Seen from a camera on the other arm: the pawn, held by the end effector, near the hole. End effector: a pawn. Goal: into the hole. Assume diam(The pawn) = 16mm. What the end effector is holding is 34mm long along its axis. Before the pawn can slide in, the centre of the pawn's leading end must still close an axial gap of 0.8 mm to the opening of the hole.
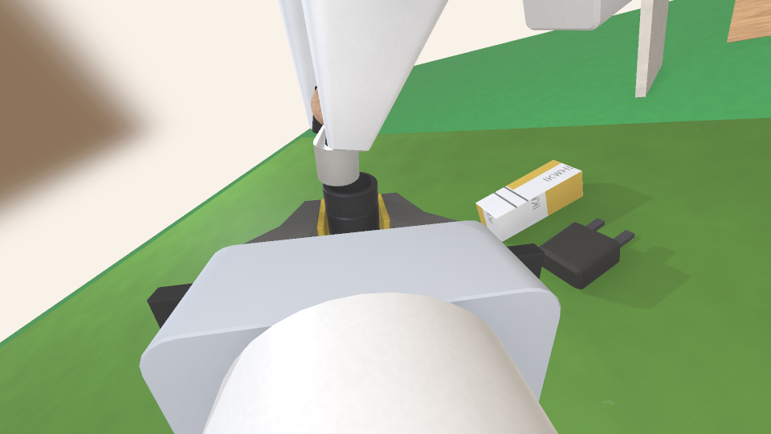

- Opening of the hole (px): (349, 182)
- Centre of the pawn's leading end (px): (338, 176)
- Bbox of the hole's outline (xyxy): [326, 172, 372, 193]
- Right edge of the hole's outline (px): (372, 180)
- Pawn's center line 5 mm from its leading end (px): (337, 164)
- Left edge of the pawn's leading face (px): (319, 177)
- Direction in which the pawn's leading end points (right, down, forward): [-0.02, 0.80, 0.60]
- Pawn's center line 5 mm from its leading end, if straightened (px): (337, 164)
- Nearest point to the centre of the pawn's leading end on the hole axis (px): (349, 180)
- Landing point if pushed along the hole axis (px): (339, 178)
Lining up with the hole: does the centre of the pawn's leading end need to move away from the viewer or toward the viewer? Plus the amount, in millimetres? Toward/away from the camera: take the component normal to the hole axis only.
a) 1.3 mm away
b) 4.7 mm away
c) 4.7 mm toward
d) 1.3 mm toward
c
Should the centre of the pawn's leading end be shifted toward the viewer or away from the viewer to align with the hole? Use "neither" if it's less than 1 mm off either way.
Toward
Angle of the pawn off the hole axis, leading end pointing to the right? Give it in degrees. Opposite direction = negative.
-2
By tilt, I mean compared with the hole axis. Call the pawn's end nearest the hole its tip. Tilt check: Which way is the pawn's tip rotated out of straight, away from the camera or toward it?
The tip is rotated 5° away from the camera.
